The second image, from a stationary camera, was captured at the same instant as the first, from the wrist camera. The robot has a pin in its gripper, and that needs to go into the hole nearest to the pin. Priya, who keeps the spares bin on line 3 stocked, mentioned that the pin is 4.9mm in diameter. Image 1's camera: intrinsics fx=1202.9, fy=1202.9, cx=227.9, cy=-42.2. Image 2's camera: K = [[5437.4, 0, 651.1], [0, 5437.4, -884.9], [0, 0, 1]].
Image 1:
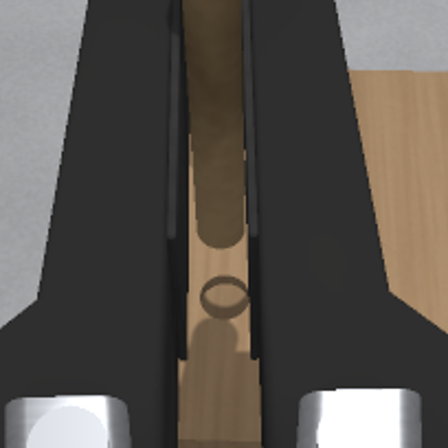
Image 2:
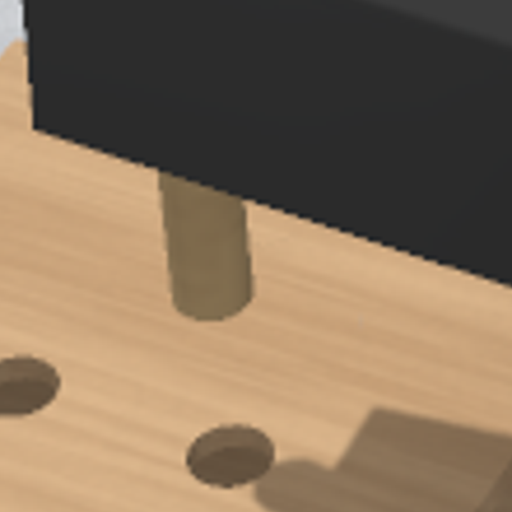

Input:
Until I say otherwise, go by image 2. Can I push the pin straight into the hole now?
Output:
Yes. It's lined up and straight, so guide it straight in.

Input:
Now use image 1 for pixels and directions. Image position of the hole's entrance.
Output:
(224, 297)

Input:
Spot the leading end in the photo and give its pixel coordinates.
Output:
(221, 230)

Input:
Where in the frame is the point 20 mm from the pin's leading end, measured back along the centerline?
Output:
(215, 102)

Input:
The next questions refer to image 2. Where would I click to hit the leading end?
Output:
(213, 298)

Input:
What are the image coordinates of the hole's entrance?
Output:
(230, 456)

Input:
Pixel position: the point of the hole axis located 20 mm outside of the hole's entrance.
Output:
(203, 202)

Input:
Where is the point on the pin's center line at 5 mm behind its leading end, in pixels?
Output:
(206, 233)

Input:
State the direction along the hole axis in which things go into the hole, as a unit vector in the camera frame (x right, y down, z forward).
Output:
[0.04, 0.87, 0.50]

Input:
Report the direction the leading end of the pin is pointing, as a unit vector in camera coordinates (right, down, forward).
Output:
[0.04, 0.87, 0.49]

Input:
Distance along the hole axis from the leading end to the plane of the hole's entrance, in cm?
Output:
1.27 cm

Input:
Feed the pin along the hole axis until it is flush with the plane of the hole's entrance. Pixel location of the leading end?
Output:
(230, 456)

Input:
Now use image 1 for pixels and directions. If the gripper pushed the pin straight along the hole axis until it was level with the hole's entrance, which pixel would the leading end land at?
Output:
(223, 297)
